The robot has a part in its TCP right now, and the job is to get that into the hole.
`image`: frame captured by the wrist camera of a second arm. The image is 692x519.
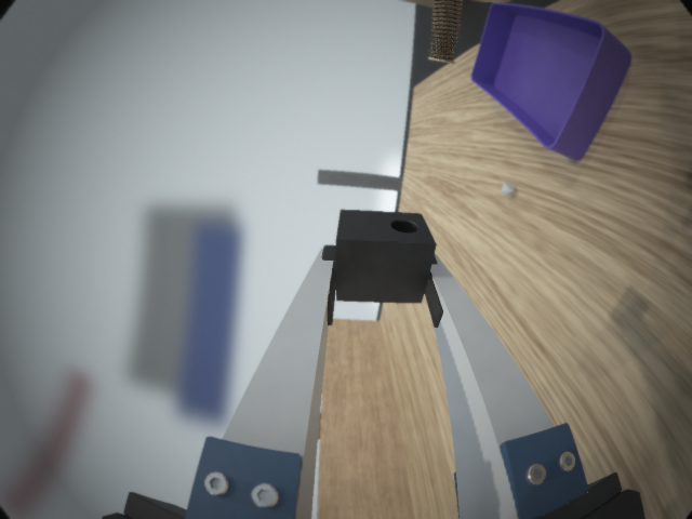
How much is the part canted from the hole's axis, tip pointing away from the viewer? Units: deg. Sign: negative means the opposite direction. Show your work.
Tip at [441, 61]
10 mm back along its center line: [445, 29]
If it were straight, that would be at [443, 30]
The difference has a component of 2.0 px toward the viewer
At about 0.93 px/mm, that's 2.0 / 0.93 = 2.2 mm
Its rear end leans asin(2.2 / 10) = 13° that way, so its tip points away from the viewer
So: 13
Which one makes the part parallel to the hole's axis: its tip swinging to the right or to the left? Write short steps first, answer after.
Tip at [441, 61]
10 mm back along its center line: [445, 29]
If it were straight, that would be at [443, 30]
The difference has a component of 1.7 px to the right
At about 3.66 px/mm, that's 1.7 / 3.66 = 0.5 mm
Its rear end leans asin(0.5 / 10) = 3° that way, so its tip points to the left
So: right
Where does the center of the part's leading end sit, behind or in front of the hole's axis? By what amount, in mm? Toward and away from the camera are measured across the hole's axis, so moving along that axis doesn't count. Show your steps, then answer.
Tip at [441, 61], hole at [404, 225]
Gap along the axis ≈ 55.5 mm
Pushed straight in, it lands at [420, 232]
Its miss has a component of 3.6 px toward the viewer
Scale that way ≈ 1.29 px/mm
Offset = 3.6 / 1.29 = 2.8 mm
So: 2.8 mm in front
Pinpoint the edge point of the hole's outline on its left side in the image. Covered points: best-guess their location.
[391, 223]
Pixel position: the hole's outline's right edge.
[417, 228]
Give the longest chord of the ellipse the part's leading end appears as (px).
27
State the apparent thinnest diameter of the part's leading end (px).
1
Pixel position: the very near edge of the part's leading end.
[442, 61]
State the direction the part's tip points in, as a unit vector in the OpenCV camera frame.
[0.00, 0.67, 0.74]
